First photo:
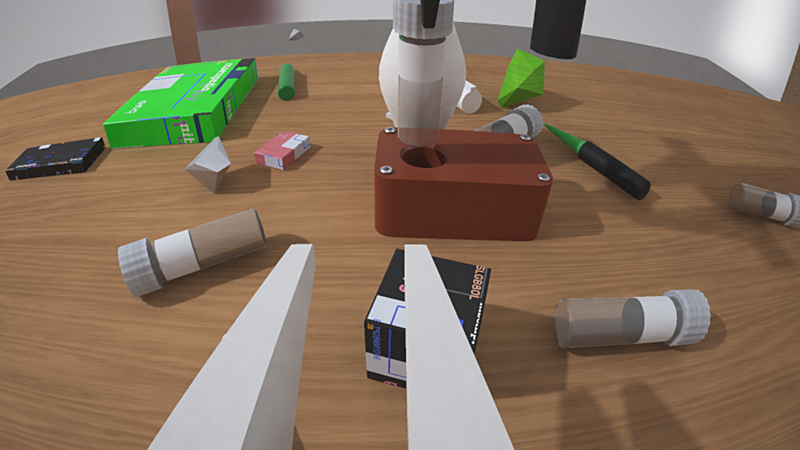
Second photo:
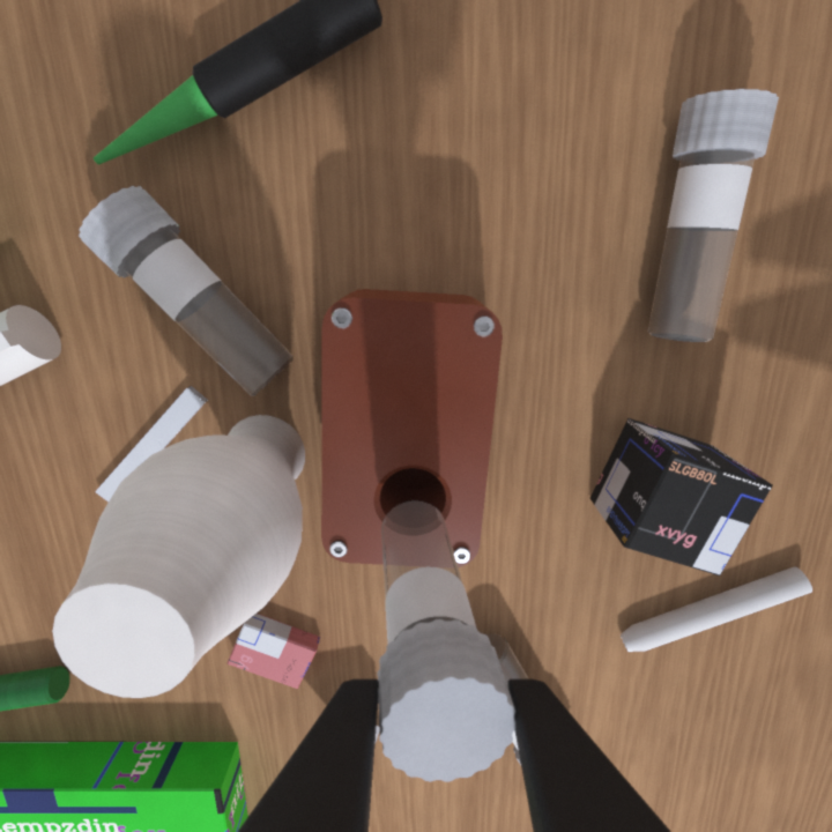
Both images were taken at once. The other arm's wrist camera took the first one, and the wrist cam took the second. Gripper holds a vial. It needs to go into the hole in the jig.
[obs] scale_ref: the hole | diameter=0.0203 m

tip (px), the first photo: (417, 136)
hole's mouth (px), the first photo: (424, 154)
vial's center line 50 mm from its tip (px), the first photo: (422, 32)
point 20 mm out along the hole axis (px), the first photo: (427, 116)
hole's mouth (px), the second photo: (412, 501)
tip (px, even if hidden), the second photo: (413, 528)
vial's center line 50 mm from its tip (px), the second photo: (436, 662)
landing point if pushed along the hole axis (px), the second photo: (413, 512)
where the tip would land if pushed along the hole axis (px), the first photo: (416, 154)
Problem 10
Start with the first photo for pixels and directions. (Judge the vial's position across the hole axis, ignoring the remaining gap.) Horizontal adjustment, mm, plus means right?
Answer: 3.6 mm
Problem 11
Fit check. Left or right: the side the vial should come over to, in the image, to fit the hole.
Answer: Right
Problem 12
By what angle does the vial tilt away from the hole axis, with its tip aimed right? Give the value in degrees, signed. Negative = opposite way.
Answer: 0.3
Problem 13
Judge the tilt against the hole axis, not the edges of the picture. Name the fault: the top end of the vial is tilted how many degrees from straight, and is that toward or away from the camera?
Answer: 5.6 degrees toward the camera
